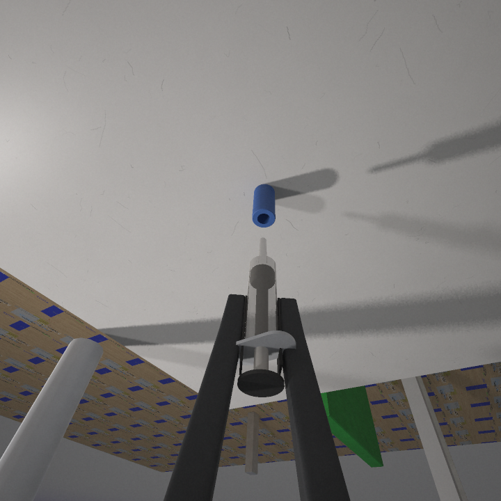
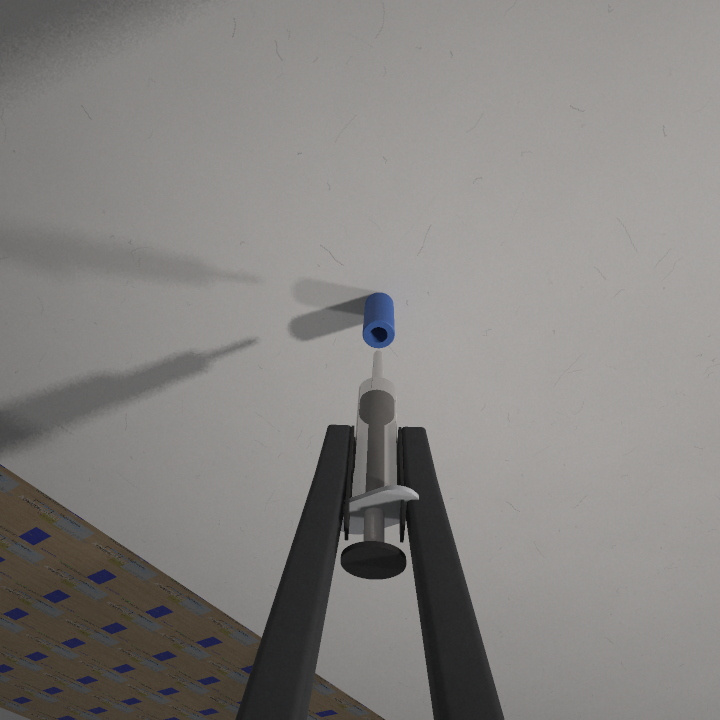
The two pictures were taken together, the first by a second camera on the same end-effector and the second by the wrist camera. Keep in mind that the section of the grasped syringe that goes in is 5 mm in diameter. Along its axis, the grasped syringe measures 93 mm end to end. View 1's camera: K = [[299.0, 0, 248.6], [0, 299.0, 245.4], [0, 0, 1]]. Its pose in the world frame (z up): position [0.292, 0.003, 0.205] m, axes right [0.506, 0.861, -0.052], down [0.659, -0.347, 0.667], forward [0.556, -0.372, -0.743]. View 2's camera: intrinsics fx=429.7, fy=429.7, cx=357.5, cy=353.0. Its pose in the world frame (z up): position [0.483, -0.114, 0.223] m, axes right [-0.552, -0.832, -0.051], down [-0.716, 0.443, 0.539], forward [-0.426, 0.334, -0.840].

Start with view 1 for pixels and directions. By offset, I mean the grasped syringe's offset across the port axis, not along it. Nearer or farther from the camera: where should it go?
nearer
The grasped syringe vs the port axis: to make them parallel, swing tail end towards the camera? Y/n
No
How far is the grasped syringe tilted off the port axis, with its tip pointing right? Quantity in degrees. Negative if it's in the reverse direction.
0
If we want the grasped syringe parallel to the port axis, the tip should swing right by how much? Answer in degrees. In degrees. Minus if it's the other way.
0
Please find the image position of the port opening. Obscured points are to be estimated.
(263, 218)
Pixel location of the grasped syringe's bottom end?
(263, 240)
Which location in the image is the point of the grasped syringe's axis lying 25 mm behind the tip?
(262, 266)
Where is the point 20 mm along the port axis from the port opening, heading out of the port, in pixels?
(263, 238)
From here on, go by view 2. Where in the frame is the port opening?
(378, 334)
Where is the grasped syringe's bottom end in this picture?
(378, 354)
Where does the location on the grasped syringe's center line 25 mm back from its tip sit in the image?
(377, 392)
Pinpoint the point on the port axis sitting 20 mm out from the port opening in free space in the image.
(378, 357)
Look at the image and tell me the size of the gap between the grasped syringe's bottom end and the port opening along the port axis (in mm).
19.7
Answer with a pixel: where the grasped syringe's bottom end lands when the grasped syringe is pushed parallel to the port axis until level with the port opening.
(378, 331)
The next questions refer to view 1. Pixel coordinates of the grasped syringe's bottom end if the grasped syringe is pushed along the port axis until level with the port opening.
(263, 220)
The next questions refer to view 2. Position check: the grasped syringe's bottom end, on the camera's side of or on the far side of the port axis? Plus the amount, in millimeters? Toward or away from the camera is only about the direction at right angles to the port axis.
1.7 mm to the camera's side
